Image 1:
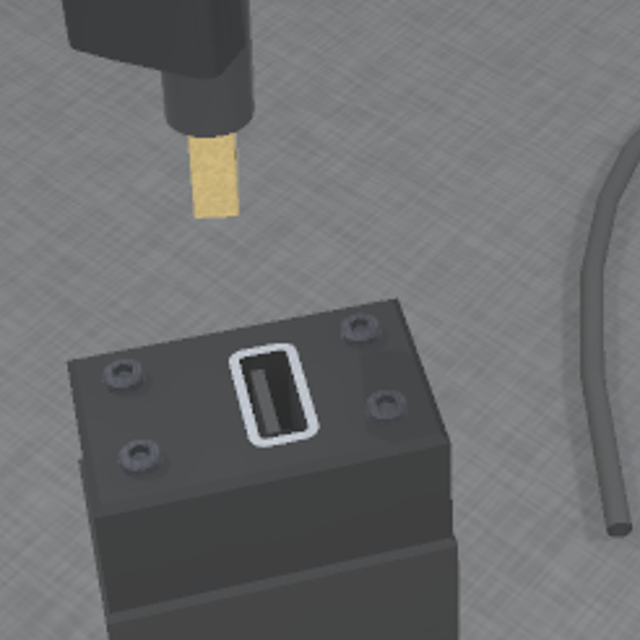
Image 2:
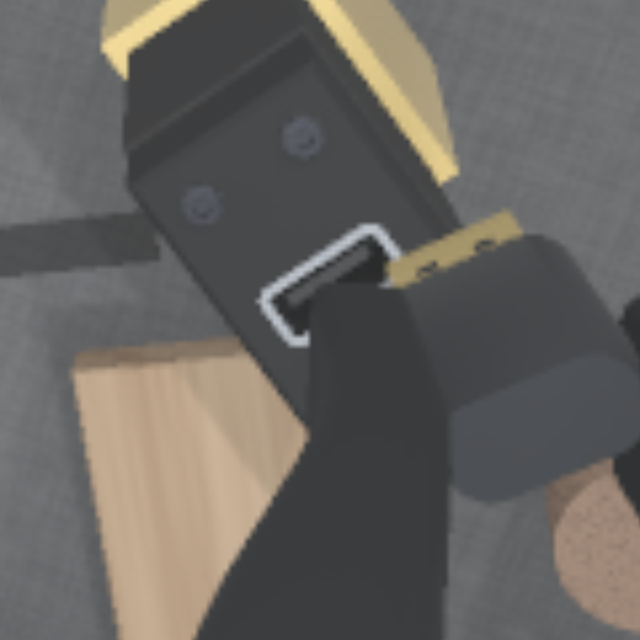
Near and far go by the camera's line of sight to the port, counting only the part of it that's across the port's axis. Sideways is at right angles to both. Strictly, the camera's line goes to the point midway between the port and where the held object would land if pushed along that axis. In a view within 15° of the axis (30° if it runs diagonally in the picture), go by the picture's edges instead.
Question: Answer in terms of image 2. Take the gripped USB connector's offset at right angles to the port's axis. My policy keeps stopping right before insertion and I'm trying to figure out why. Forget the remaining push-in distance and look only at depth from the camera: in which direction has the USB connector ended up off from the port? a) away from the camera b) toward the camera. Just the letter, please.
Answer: b

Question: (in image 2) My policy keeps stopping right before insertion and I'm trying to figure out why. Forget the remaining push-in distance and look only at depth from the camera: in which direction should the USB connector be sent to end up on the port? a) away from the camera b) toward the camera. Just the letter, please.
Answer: a

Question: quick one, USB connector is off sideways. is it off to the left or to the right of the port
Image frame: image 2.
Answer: to the right

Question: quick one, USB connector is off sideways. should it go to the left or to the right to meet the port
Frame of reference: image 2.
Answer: to the left

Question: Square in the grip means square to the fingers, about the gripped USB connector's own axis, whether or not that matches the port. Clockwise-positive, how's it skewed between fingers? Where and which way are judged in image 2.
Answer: -28°

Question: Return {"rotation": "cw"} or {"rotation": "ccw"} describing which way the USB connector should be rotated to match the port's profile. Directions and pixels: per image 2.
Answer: {"rotation": "ccw"}
